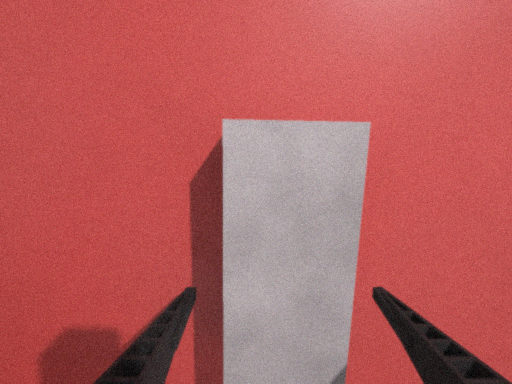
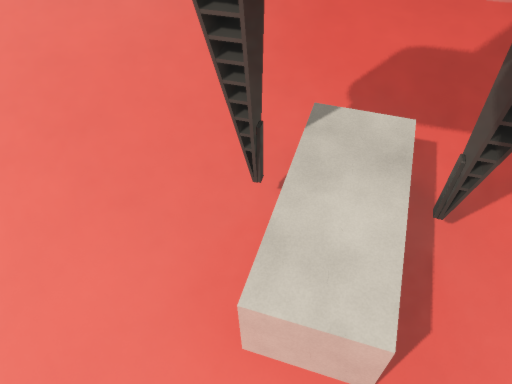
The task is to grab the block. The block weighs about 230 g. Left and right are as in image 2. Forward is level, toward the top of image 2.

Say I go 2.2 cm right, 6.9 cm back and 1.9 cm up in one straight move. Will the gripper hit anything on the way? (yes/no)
yes
